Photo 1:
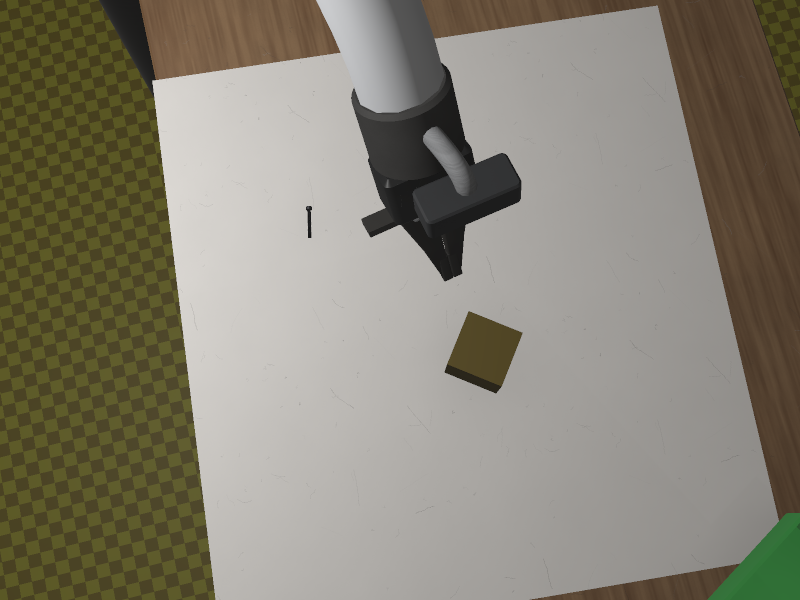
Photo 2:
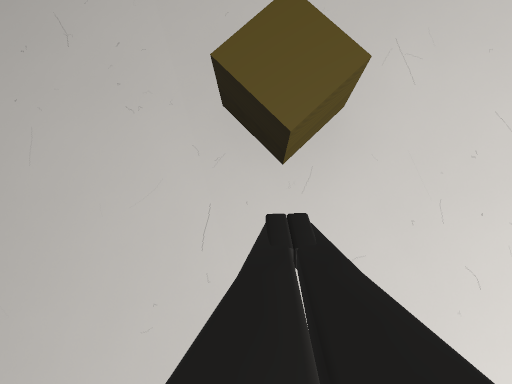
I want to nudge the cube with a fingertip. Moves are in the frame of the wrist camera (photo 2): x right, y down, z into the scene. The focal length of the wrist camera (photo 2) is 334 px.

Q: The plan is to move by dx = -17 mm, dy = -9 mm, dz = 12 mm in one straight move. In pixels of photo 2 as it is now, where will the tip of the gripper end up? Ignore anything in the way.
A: (240, 196)

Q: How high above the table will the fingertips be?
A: 25 mm

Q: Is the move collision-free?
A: Yes.

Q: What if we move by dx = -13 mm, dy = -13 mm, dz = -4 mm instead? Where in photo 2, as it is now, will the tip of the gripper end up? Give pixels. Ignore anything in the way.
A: (251, 186)
